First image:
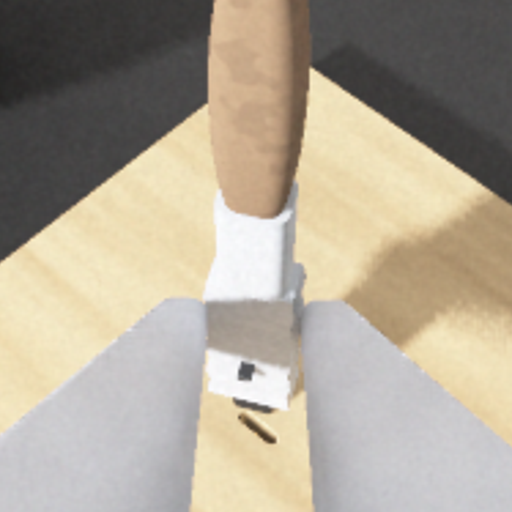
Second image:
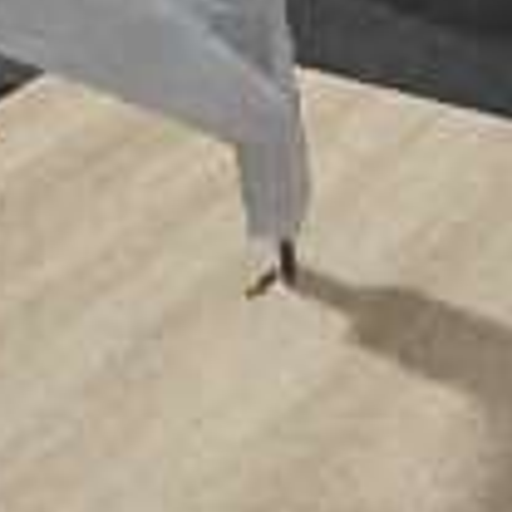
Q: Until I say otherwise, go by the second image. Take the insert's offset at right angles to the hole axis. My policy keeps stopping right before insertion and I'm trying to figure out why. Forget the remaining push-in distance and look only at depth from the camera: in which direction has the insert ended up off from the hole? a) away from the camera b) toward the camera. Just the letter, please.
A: a

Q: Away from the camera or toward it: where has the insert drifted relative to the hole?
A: Away from it

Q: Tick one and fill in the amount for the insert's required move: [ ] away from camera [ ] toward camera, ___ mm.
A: Toward camera, 0.8 mm

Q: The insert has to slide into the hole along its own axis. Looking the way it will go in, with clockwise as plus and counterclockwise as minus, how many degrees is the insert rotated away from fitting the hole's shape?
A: -27.5°

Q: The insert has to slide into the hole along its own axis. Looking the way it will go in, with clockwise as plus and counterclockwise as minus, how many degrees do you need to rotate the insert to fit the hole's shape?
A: +27.5°

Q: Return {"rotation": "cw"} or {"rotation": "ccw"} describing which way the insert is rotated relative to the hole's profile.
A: {"rotation": "ccw"}

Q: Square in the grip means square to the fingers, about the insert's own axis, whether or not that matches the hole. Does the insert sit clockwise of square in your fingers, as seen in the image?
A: Yes

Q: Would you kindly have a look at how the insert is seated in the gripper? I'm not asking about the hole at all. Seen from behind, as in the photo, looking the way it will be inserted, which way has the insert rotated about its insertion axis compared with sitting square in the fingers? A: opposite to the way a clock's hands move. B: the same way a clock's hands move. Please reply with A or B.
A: B

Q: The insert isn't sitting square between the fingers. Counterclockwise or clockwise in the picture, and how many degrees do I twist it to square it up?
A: Counterclockwise, 14.5°

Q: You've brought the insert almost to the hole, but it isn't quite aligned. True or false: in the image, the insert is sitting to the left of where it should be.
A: False

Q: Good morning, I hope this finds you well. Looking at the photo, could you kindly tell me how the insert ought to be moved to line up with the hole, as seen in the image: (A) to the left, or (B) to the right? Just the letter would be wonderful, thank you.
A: A

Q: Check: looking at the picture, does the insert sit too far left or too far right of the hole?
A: Too far right

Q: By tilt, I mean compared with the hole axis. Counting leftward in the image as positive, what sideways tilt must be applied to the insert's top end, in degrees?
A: -3.1°

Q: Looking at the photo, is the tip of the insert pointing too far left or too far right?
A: It's pointing too far right.

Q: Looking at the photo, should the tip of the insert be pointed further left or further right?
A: It should be pointed further left.
